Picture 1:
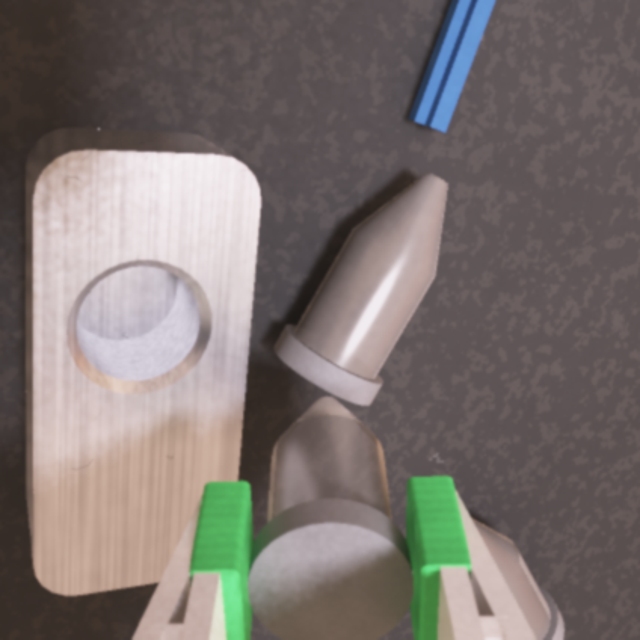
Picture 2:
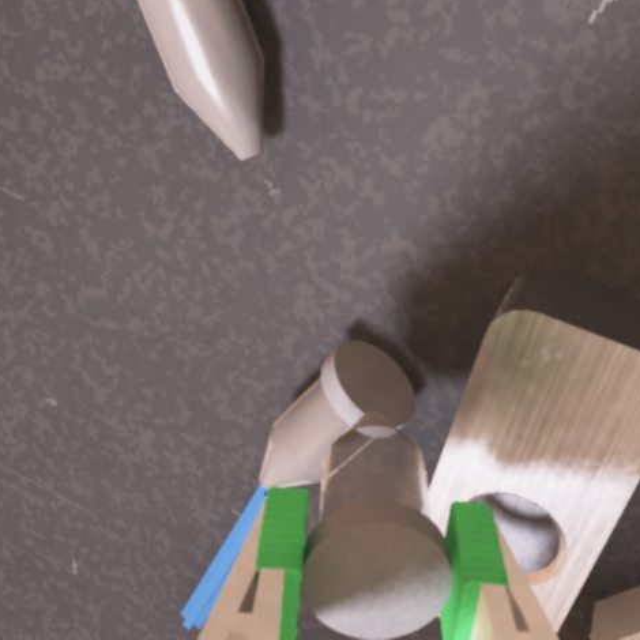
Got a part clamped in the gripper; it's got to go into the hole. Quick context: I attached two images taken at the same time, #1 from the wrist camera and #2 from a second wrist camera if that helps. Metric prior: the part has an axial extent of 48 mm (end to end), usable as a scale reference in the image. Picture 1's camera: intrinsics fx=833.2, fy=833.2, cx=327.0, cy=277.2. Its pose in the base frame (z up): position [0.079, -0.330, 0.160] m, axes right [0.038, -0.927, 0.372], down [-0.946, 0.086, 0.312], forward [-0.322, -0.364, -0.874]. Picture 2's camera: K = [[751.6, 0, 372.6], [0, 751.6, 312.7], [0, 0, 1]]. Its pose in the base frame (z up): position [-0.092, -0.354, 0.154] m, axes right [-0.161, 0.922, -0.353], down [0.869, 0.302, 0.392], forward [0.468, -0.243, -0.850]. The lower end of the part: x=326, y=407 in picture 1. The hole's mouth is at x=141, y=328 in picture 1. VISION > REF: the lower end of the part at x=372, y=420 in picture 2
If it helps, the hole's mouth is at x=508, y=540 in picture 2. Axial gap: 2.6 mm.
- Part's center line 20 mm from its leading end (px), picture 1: x=328, y=470
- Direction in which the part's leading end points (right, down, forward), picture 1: [-0.01, -0.40, 0.92]
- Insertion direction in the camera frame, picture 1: [-0.37, -0.31, 0.87]
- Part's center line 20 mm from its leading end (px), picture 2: x=374, y=476
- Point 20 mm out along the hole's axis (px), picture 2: x=487, y=606
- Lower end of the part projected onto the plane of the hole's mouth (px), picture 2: x=377, y=414
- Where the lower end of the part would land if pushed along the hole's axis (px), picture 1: x=321, y=401
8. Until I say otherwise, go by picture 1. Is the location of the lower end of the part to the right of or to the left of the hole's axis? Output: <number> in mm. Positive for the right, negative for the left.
+33.6
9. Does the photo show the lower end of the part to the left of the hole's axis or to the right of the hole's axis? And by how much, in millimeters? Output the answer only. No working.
33.6 mm right
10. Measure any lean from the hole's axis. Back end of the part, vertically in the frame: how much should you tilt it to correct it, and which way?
4°, up
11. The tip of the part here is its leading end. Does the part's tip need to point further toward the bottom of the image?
Yes
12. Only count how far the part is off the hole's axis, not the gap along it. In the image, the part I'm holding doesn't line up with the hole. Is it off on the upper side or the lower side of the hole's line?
lower
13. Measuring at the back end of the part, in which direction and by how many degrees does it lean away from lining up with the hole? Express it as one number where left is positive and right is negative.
+21°
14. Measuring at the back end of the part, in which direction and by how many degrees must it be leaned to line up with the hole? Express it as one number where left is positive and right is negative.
-21°
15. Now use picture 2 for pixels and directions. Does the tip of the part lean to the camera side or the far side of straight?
It leans to the far side, by 8°.
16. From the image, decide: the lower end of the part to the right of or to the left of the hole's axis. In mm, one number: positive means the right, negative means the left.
-36.9
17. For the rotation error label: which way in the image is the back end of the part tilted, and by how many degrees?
Right, 20°
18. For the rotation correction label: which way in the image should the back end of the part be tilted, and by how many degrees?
Left, 20°
